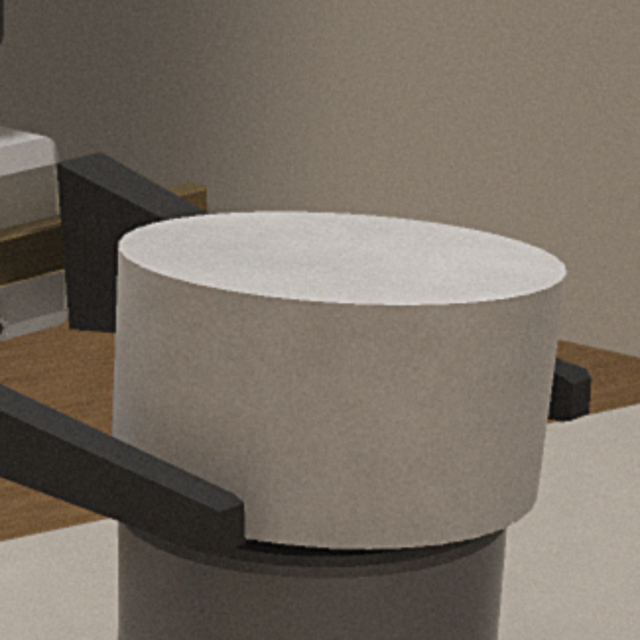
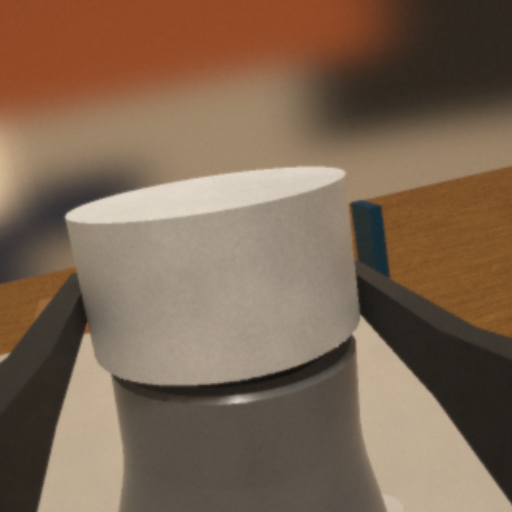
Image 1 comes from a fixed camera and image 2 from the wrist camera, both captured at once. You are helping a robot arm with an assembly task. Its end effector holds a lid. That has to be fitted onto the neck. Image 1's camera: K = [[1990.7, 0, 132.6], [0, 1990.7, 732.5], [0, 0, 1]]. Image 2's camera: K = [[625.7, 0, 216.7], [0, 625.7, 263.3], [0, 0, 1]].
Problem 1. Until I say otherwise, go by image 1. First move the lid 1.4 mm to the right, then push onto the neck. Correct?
No. That move goes the wrong way. Tilt the lid's rear end 2° to the left, pivoting on its leading end. Shift the lid 1.4 mm to the left. Then slide it straight on.
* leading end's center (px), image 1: (322, 477)
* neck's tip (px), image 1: (311, 499)
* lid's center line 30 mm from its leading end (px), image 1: (340, 262)
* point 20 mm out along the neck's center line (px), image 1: (316, 360)
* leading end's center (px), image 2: (226, 327)
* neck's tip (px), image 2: (231, 343)
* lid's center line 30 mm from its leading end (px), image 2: (205, 196)
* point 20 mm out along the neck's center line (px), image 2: (222, 257)
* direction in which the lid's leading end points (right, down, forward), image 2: [0.15, 0.96, 0.24]
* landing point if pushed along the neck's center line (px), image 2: (227, 341)
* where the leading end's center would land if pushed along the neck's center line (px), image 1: (321, 500)
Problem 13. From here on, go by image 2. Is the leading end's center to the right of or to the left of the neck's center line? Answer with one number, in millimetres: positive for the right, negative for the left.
-0.8
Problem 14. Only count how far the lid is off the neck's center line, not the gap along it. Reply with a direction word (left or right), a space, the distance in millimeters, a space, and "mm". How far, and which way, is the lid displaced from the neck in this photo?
left 0.8 mm
